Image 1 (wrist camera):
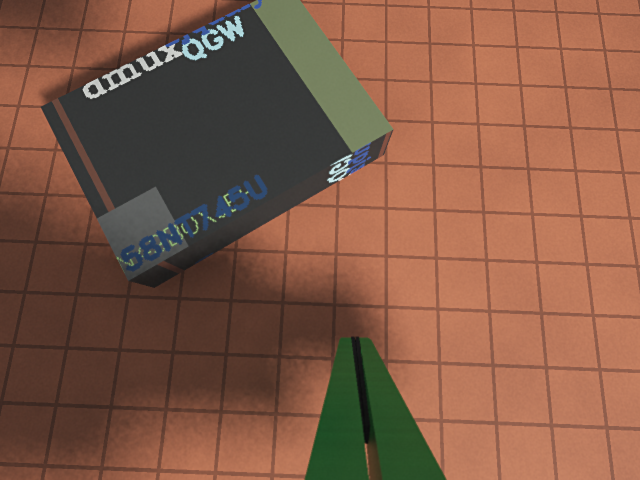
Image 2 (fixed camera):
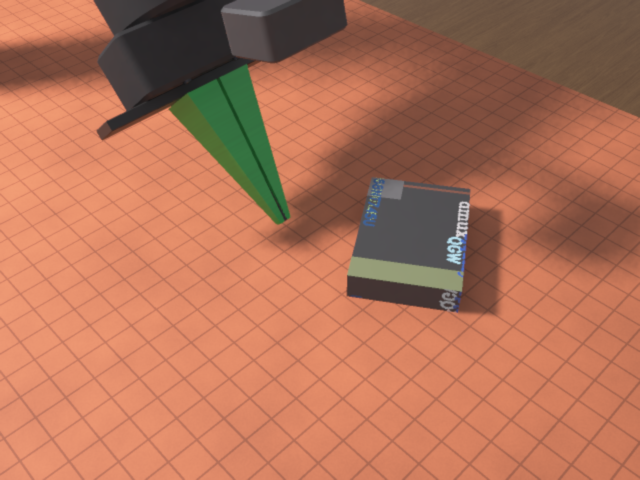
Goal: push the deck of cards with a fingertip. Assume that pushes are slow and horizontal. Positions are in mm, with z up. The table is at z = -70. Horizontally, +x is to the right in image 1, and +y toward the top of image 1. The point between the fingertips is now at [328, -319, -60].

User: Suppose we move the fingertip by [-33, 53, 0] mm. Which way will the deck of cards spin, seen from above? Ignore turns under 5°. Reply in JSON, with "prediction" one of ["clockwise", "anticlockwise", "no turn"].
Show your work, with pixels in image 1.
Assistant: The push goes from [354, 344] to [240, 159].
In image 1, it goes mostly up.
The center of mass is at [223, 132].
The push's line passes through the center of mass.
Pushing up, through the center of mass, slides it with almost no turn.
Answer: {"prediction": "no turn"}
